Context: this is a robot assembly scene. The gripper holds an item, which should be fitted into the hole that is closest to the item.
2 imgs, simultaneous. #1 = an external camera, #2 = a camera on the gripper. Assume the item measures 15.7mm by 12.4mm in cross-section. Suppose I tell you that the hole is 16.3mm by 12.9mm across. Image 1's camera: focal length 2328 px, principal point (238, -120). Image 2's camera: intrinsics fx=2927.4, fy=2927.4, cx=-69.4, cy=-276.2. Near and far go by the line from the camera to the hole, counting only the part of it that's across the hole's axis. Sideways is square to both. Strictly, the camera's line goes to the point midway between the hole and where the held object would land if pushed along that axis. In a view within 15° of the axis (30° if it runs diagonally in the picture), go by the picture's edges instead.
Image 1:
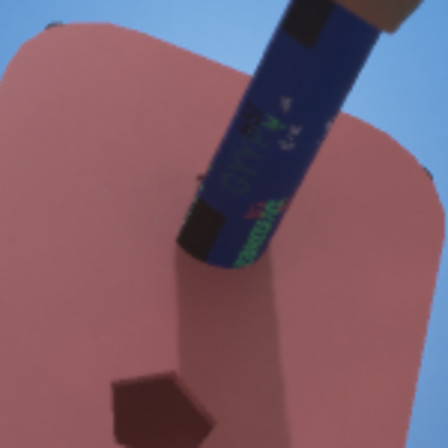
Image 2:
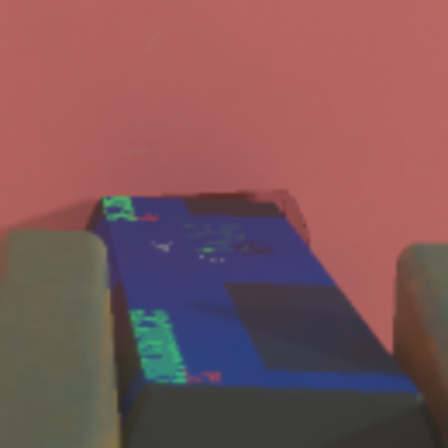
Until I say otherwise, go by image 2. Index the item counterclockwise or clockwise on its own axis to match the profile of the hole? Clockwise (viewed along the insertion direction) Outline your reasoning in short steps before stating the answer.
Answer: Across its tip, its midline runs from (87, 254) to (284, 261)
Matched to the hole, that would run from (87, 262) to (284, 253)
So it's rolled about 5° clockwise
Answer: Counterclockwise

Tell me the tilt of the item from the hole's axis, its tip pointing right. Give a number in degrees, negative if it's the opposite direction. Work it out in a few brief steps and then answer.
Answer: Tip at (185, 258)
50 mm back along its center line: (233, 370)
If it were straight, that would be at (233, 370)
The difference has a component of 0.0 px right
At about 17.3 px/mm, that's 0.0 / 17.3 = 0.0 mm
Its back end leans asin(0.0 / 50) = 0° that way
Answer: 0

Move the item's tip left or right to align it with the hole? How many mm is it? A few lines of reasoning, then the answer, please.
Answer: Tip at (185, 258), hole at (202, 257)
Gap along the axis ≈ 0.2 mm
Pushed straight in, it lands at (185, 257)
Its miss has a component of 17.1 px left
Scale that way ≈ 13.35 px/mm
Offset = 17.1 / 13.35 = 1.3 mm
Answer: Right, 1.3 mm
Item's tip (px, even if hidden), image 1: (216, 225)
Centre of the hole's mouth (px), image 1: (218, 219)
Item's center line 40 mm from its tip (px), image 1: (310, 38)
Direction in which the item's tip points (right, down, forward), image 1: [-0.31, 0.71, 0.63]
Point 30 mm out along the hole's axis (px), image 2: (230, 317)
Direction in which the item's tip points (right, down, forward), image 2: [0.03, 0.05, 1.00]
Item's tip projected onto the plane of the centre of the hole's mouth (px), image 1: (216, 225)
